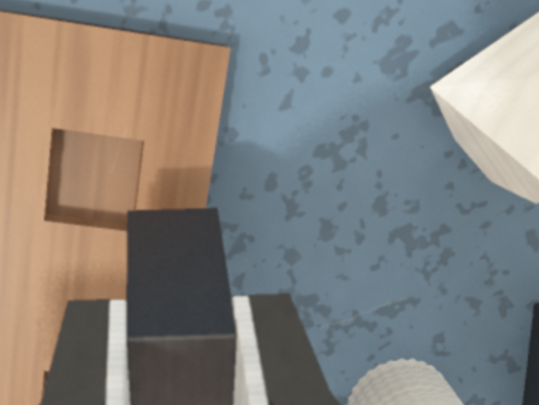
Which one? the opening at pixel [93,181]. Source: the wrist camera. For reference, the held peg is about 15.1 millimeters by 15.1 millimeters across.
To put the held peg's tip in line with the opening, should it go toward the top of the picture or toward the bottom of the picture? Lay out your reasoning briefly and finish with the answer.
Tip at [172, 246], opening at [93, 181]
Gap along the axis ≈ 16.5 mm
Pushed straight in, it lands at [165, 228]
Its miss has a component of 48.2 px toward the bottom of the picture
Scale that way ≈ 5.35 px/mm
Offset = 48.2 / 5.35 = 9.0 mm
So: up
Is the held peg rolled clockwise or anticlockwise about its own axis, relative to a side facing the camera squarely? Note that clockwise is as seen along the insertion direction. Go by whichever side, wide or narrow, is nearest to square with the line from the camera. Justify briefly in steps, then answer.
Across its tip, its midline runs from [129, 248] to [216, 245]
Square to the camera, that would run from [129, 249] to [216, 243]
So it's rolled about 3° clockwise
So: clockwise
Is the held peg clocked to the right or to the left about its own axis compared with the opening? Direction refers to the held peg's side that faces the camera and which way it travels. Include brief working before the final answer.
Across its tip, its midline runs from [129, 248] to [216, 245]
Matched to the opening, that would run from [129, 241] to [215, 251]
So it's rolled about 10° to the left
So: left
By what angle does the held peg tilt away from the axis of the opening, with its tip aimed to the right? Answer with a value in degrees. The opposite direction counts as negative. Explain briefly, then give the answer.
Tip at [172, 246]
30 mm back along its center line: [180, 358]
If it were straight, that would be at [190, 292]
The difference has a component of 8.3 px to the left
At about 7.05 px/mm, that's 8.3 / 7.05 = 1.2 mm
Its tail end leans asin(1.2 / 30) = 2° that way, so its tip points to the right
So: 2
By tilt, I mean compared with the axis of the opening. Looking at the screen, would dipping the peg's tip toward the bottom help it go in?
Yes
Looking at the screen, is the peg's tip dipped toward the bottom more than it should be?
No
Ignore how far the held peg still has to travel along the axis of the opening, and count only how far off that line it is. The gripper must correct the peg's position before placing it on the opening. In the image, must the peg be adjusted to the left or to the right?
To the left
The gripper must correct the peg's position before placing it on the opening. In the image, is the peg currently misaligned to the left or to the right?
To the right
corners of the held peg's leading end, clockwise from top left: [127, 209], [217, 206], [215, 281], [131, 284]
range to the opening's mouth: 15.5 cm
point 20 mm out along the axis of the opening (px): [92, 197]
